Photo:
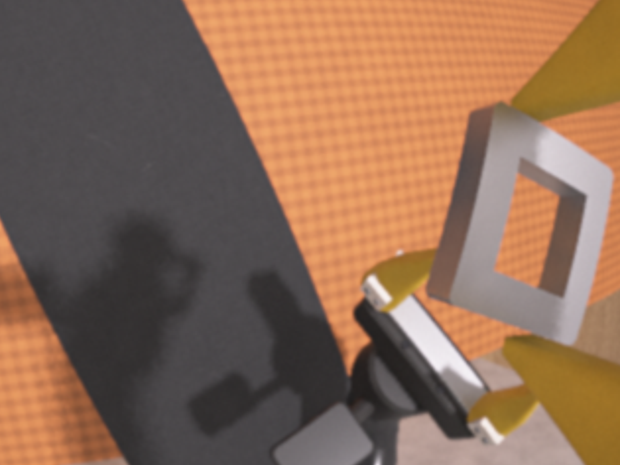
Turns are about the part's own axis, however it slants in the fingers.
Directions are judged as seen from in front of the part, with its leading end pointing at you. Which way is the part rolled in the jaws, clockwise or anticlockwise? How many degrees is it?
anticlockwise, 16.5°
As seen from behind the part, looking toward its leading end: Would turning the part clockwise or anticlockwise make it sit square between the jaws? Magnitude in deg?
anticlockwise, 16.5°
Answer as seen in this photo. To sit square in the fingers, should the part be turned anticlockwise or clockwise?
anticlockwise
